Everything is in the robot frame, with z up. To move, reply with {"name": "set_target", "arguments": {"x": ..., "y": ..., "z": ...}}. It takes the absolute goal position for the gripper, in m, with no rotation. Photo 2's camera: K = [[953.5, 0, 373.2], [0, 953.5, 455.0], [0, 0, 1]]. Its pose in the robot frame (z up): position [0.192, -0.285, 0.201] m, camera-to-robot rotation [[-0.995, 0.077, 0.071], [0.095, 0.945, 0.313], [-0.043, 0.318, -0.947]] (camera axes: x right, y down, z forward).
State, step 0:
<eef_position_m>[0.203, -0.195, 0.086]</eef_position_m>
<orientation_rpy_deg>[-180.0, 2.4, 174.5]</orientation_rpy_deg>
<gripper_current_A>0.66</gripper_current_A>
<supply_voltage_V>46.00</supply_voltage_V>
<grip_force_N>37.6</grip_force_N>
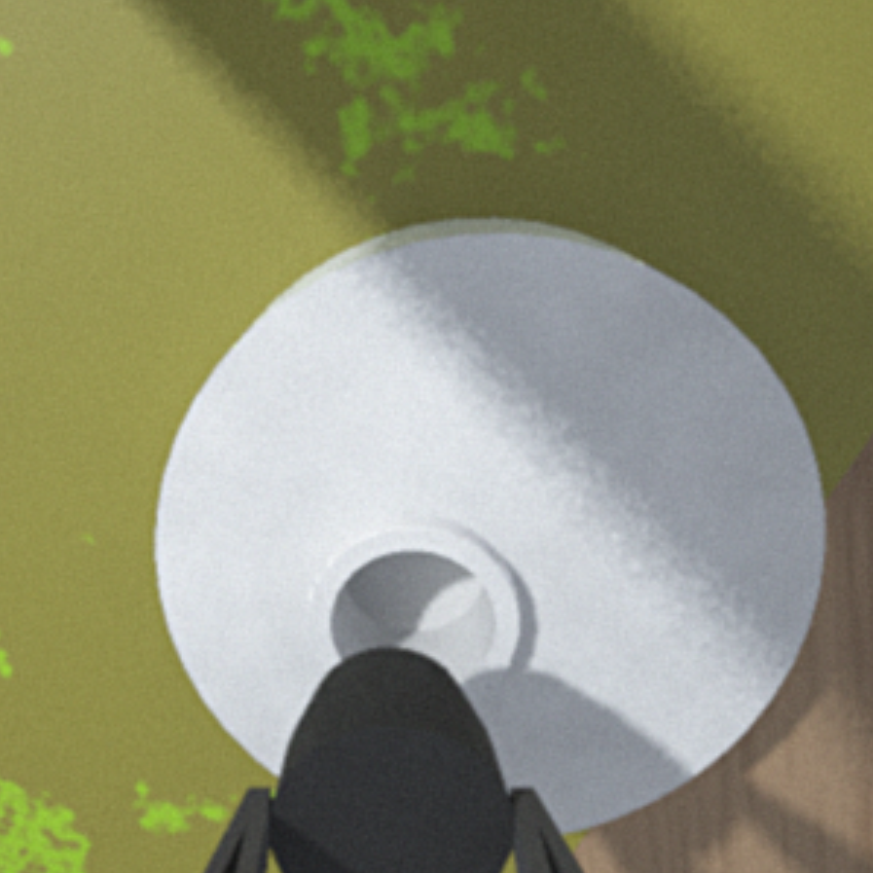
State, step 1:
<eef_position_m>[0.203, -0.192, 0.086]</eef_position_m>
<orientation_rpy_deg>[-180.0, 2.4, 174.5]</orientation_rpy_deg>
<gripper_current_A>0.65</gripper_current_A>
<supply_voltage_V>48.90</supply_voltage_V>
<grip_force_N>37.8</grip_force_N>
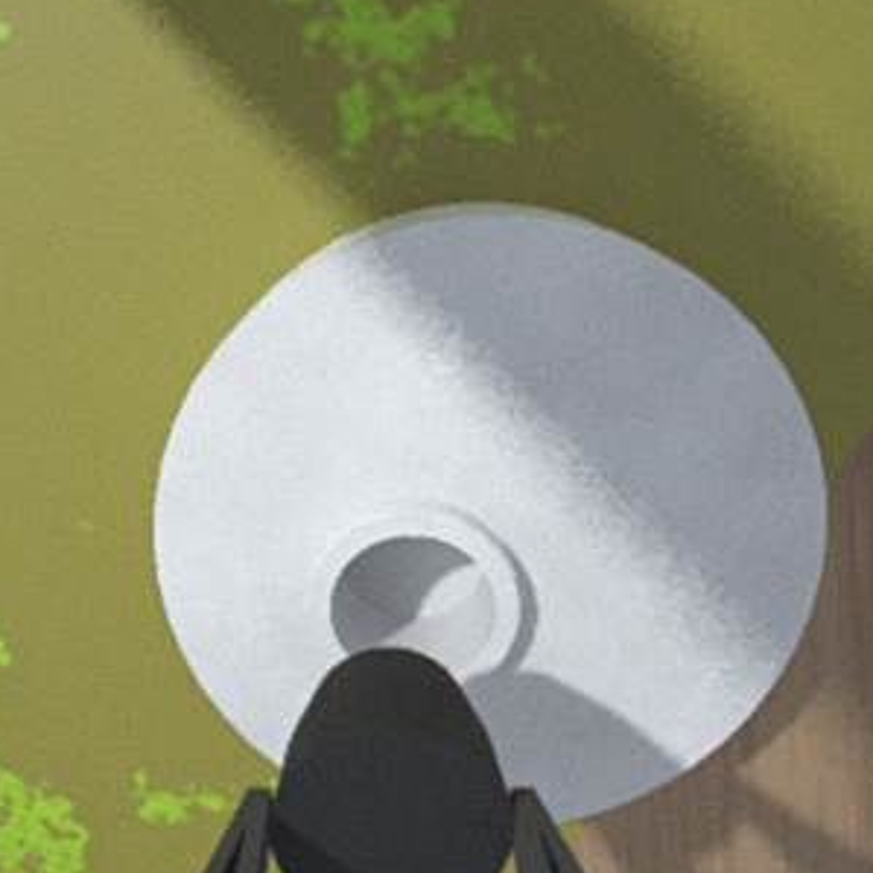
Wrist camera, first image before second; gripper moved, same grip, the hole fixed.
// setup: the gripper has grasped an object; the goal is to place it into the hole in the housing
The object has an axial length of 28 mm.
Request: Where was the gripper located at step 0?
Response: [0.203, -0.195, 0.086]
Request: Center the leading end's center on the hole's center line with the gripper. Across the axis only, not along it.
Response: {"name": "set_target", "arguments": {"x": 0.199, "y": -0.193, "z": 0.086}}
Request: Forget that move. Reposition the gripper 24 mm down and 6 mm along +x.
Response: {"name": "set_target", "arguments": {"x": 0.209, "y": -0.192, "z": 0.062}}
